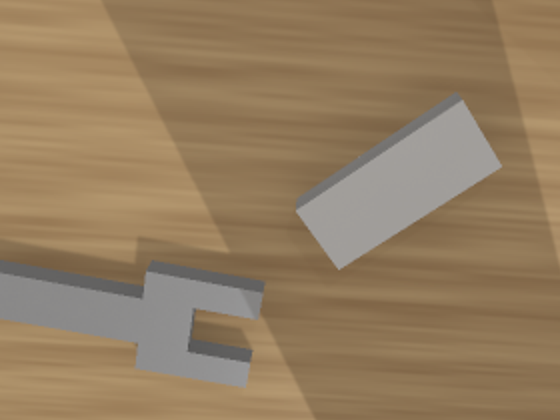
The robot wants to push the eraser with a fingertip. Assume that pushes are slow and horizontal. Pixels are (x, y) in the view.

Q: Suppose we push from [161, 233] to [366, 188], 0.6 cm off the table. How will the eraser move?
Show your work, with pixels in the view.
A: In the view, it goes mostly right.
The center of mass is at [396, 183].
The push's line passes through the center of mass.
Pushing right, through the center of mass, slides it with almost no turn.
Answer: It slides along with almost no turn.
